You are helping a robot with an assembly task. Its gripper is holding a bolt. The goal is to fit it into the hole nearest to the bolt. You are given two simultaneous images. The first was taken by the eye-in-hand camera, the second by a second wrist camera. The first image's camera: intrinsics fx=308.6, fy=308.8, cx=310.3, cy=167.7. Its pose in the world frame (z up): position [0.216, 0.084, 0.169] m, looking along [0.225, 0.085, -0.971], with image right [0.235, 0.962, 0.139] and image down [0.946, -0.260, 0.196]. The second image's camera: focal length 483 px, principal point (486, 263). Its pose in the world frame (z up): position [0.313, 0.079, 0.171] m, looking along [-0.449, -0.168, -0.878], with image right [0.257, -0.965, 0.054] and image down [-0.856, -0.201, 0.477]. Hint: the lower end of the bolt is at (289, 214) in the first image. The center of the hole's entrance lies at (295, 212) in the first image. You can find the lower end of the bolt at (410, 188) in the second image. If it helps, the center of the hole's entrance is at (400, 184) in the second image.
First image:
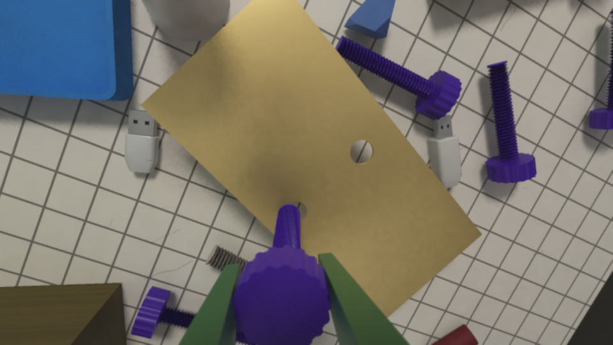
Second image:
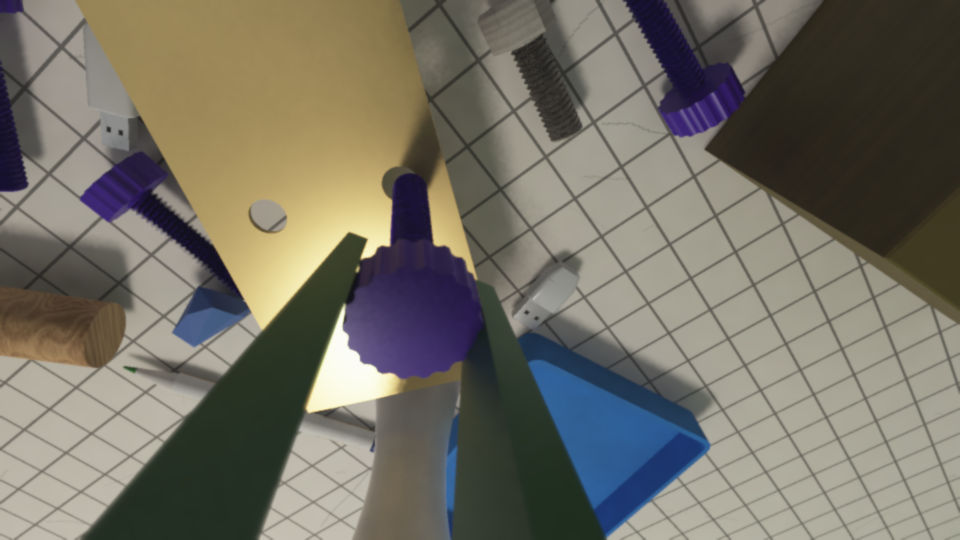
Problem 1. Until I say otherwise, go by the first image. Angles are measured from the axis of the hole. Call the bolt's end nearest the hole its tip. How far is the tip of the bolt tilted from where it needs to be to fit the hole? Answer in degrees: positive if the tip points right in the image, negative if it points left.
+6°
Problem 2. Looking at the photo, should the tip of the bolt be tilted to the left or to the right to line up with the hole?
To the left.
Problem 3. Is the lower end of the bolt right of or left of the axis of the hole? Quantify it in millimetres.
left, 2.8 mm
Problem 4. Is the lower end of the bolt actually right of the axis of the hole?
no
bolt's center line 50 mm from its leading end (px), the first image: (284, 277)
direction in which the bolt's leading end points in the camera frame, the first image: [-0.04, -0.21, 0.98]
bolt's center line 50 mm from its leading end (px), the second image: (412, 282)
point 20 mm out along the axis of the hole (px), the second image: (392, 211)
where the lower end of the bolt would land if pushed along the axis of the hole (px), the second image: (410, 188)
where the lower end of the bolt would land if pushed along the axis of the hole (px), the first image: (288, 213)
